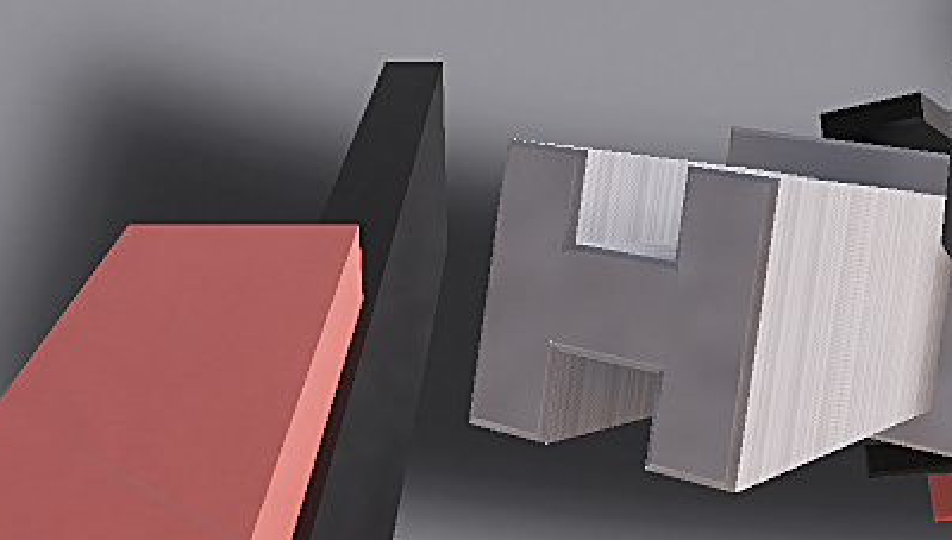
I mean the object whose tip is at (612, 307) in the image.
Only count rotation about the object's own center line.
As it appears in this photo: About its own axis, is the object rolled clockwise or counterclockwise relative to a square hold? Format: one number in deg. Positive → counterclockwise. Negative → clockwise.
-18.6
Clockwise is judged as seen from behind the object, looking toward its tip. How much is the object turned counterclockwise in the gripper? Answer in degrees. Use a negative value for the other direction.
+18.6
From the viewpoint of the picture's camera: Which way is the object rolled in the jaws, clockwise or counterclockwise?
Clockwise
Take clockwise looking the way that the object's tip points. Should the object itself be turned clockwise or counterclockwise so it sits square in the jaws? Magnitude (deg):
18.6° clockwise
